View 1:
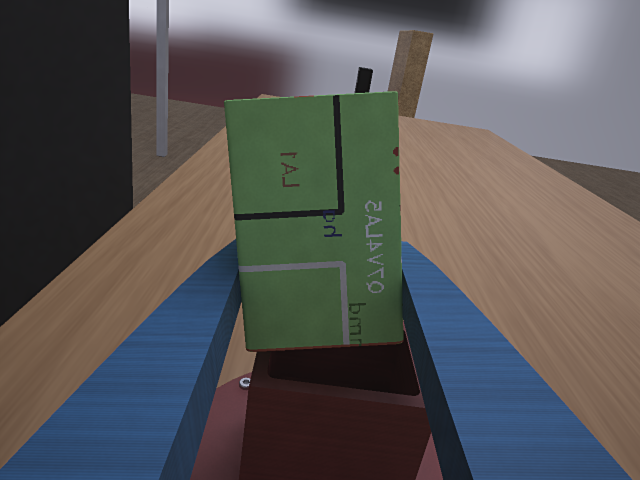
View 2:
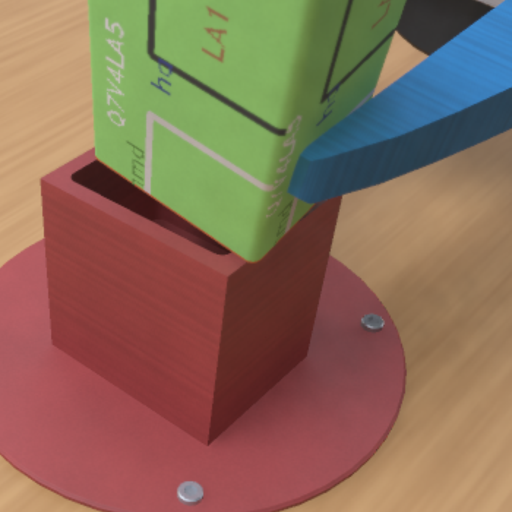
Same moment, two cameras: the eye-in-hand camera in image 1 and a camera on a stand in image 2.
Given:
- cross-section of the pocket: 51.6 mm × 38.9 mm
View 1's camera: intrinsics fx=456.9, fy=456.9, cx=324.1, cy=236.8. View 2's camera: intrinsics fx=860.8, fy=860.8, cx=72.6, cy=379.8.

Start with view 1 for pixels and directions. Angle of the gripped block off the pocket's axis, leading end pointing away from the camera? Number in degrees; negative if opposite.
-12
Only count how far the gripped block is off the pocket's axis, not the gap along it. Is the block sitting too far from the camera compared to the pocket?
No
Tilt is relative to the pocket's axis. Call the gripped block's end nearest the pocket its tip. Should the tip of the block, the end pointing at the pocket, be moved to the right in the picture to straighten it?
No
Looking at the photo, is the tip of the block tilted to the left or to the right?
To the right.
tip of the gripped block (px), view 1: [324, 326]
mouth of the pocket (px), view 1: [342, 349]
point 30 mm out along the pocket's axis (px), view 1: [357, 278]
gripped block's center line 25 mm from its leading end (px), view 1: [320, 257]
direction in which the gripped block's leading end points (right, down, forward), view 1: [0.05, 0.98, 0.18]
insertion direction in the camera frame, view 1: [-0.15, 0.90, 0.40]
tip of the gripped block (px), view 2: [218, 162]
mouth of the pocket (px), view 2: [189, 182]
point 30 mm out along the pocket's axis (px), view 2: [197, 71]
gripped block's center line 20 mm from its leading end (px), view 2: [227, 102]
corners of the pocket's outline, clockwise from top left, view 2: [65, 177], [161, 120], [317, 187], [223, 258]
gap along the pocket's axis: 9.2 mm
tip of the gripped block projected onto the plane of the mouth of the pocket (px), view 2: [215, 194]
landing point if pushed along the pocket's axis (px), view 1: [320, 347]
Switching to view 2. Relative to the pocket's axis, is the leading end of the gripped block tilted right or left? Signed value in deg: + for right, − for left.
-1
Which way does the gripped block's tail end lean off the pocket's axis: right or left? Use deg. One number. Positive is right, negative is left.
+1
